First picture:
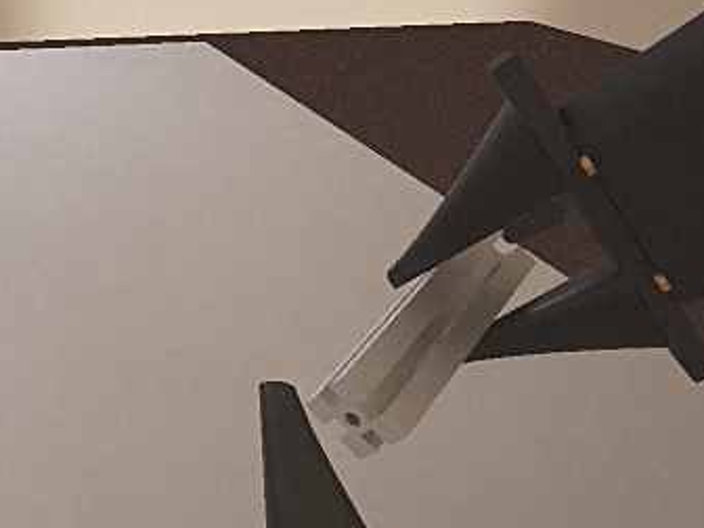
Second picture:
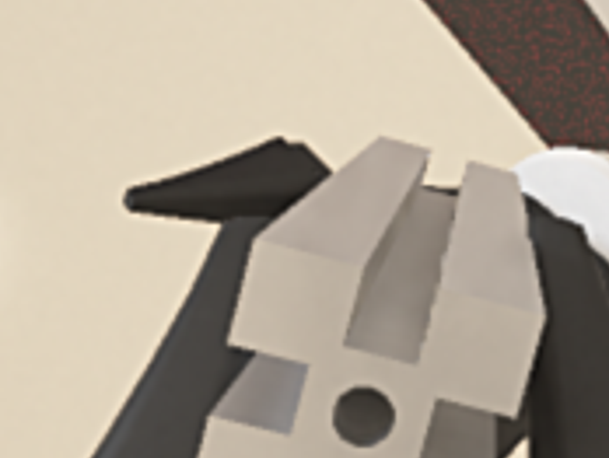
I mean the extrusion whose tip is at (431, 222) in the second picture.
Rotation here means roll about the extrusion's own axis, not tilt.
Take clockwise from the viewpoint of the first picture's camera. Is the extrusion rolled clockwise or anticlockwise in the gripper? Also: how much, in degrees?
16° anticlockwise

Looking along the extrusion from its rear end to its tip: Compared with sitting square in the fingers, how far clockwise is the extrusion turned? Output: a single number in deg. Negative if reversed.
16

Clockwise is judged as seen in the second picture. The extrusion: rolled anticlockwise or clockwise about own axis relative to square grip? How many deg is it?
16° clockwise

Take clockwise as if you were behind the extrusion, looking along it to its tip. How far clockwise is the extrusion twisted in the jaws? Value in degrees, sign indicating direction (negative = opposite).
16
